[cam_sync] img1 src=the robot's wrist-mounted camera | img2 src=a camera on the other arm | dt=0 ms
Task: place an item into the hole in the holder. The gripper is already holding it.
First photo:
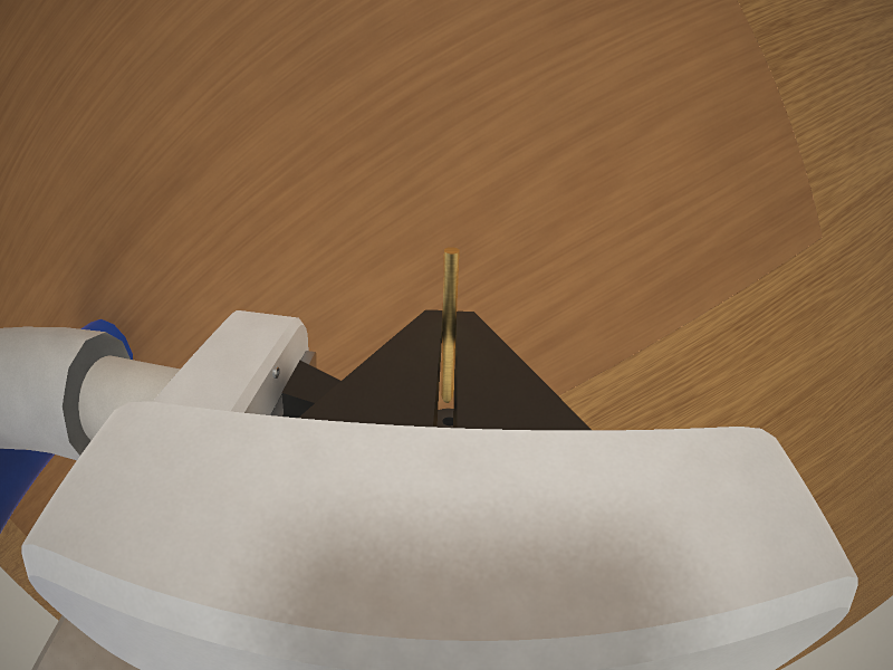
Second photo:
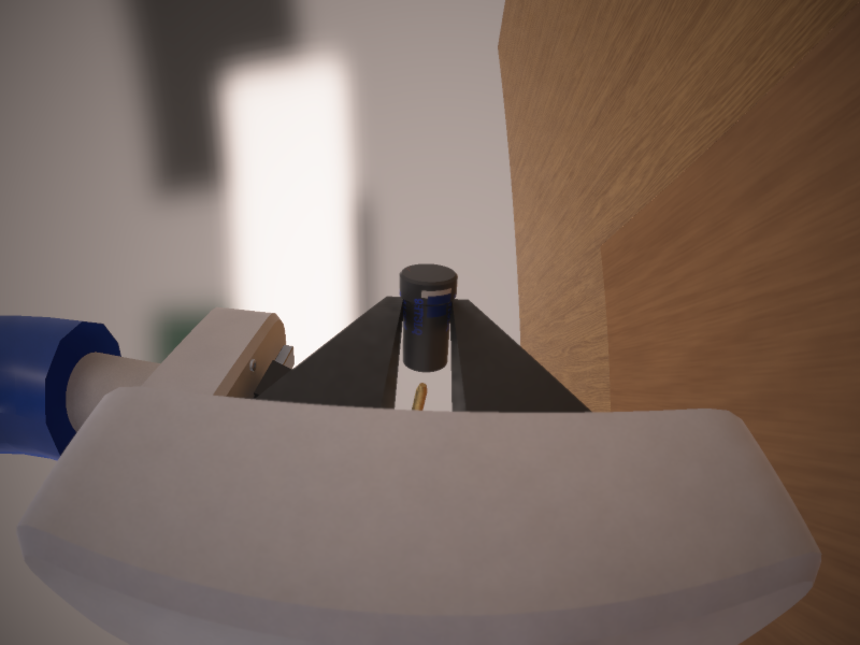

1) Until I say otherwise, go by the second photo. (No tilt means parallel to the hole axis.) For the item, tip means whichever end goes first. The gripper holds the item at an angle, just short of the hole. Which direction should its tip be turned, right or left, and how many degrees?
Left, 9.2 degrees

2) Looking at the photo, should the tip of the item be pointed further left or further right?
It should be pointed further left.

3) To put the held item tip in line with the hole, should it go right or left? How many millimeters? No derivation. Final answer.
0 mm

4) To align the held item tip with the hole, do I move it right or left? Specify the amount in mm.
0 mm

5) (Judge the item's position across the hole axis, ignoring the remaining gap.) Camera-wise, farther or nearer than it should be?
Nearer

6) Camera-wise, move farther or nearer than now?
Farther
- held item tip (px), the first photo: [447, 400]
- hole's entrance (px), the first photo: [449, 421]
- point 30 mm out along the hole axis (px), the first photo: [452, 352]
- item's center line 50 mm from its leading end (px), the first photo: [450, 279]
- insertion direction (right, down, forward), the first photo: [-0.04, 0.89, 0.46]
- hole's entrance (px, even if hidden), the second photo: [425, 360]
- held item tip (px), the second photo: [423, 384]
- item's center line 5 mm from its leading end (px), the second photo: [420, 395]
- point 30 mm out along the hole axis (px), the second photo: [422, 424]
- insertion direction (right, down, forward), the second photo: [0.05, -0.90, -0.44]
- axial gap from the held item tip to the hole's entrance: 10 mm
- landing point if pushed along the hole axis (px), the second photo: [423, 361]
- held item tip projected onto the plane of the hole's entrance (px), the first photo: [446, 421]

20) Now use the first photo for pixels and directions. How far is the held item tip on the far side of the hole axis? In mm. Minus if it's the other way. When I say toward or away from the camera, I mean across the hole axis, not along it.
0

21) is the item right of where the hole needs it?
no

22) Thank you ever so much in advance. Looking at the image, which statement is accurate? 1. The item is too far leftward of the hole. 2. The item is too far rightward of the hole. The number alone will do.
1
